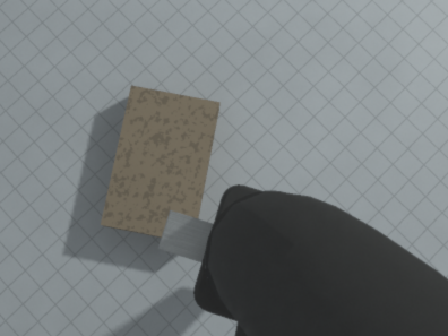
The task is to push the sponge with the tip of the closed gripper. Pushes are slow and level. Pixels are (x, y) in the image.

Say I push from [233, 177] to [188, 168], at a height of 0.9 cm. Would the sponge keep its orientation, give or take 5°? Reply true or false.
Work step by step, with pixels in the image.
In the image, it goes mostly left.
The center of mass is at [162, 164].
The push's line passes through the center of mass.
Pushing left, through the center of mass, slides it with almost no turn.
Answer: true
